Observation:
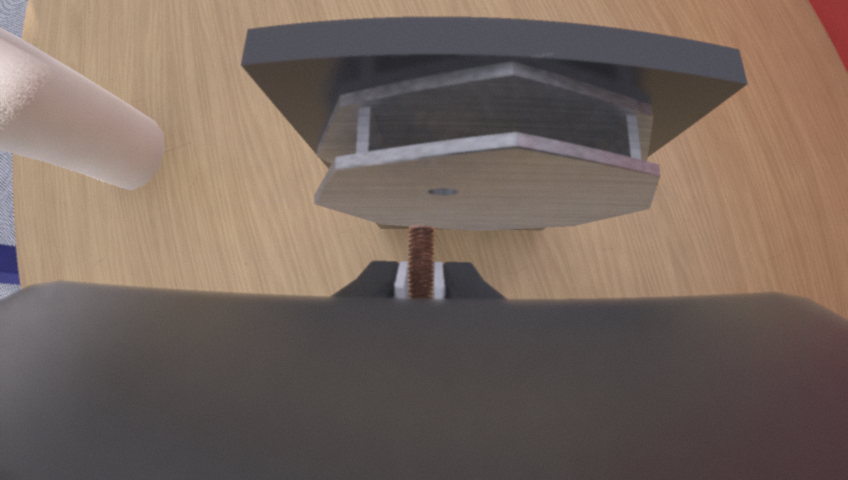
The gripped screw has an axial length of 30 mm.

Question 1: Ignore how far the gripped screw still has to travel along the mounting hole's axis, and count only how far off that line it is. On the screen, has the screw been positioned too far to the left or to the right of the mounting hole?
It has been positioned too far to the left.
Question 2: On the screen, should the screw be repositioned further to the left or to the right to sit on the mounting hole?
It should be repositioned further to the right.
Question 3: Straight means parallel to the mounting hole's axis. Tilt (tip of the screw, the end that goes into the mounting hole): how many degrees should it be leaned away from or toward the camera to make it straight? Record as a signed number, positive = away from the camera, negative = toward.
-3°
